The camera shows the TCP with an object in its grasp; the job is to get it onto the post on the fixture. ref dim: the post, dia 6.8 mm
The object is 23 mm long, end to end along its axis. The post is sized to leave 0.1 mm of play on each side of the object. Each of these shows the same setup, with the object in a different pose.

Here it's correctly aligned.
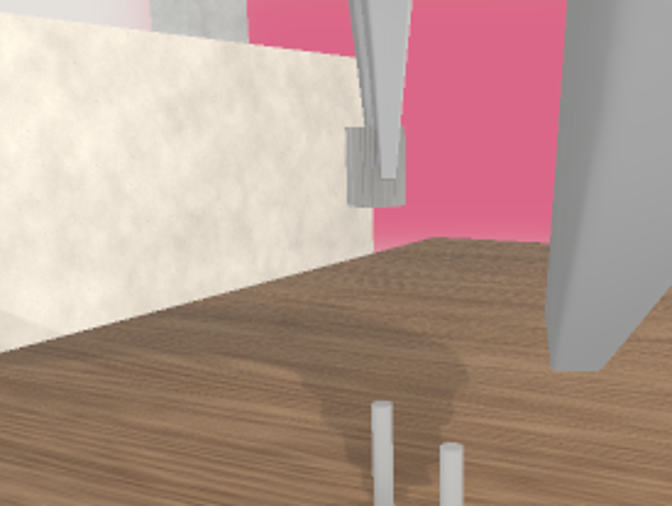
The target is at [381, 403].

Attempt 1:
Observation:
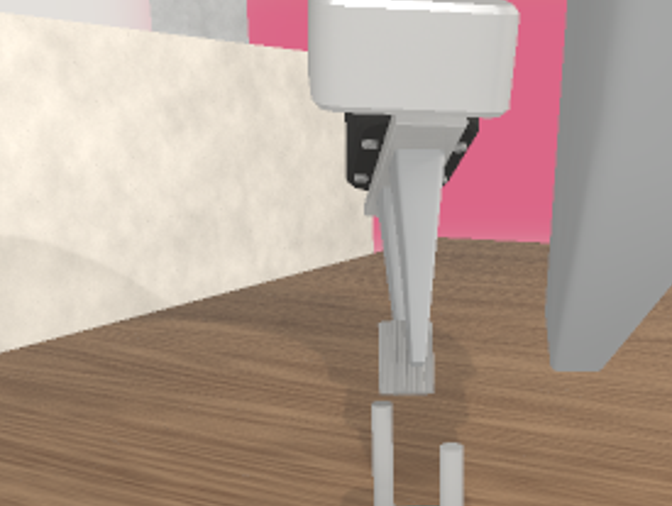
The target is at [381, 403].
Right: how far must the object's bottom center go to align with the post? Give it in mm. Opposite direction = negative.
-8
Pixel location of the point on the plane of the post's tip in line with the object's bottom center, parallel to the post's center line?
[406, 403]

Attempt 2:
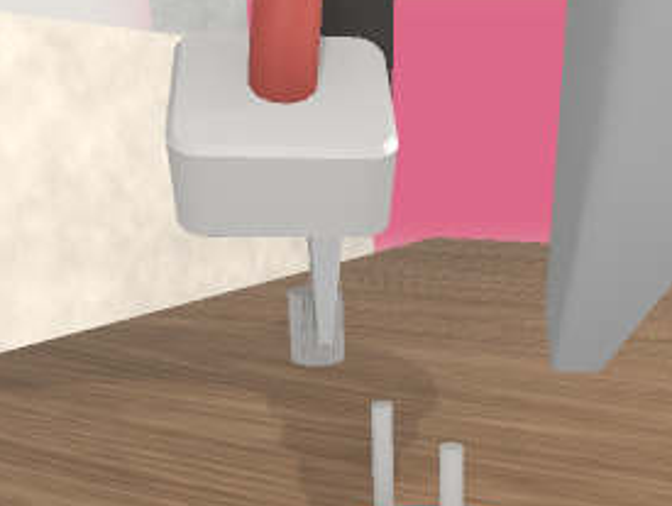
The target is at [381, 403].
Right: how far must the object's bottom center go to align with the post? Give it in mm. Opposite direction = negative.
20
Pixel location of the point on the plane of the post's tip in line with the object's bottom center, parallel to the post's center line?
[320, 392]

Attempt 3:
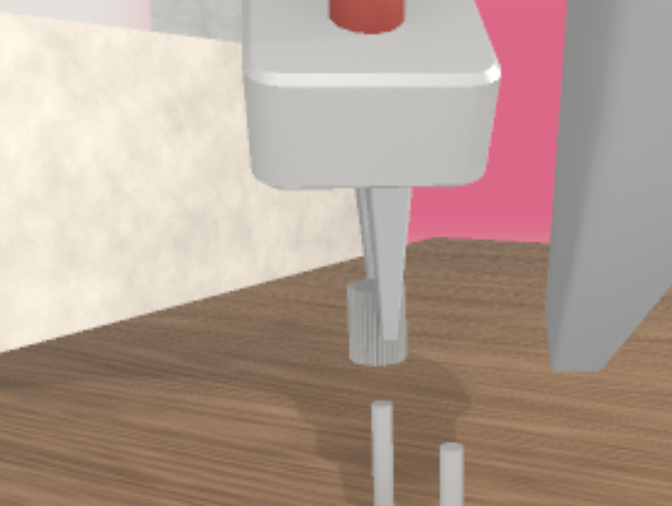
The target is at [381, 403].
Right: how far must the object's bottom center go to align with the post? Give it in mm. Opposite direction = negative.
1
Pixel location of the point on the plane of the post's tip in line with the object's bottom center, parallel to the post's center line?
[379, 410]

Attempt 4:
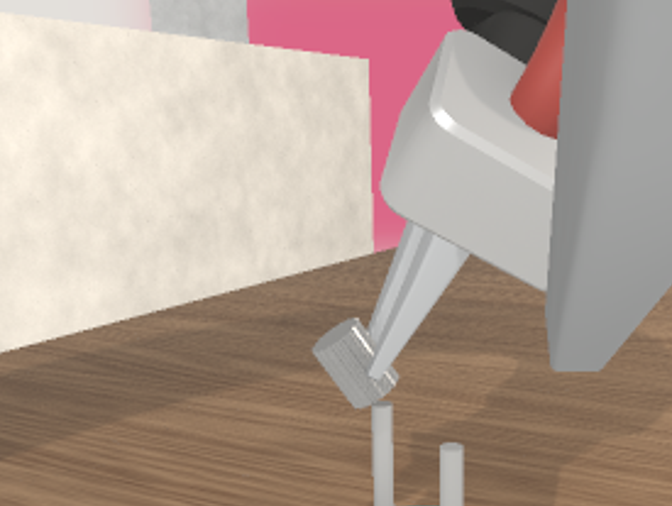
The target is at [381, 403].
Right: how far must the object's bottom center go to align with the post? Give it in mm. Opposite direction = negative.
2
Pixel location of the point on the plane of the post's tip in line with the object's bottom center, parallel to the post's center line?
[376, 405]

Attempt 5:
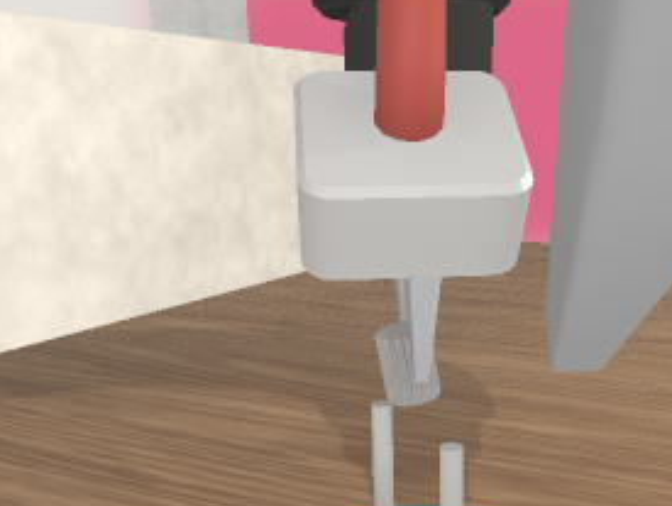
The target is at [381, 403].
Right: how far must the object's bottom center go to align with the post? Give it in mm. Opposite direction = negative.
-11
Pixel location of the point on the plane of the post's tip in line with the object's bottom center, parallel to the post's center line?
[414, 400]
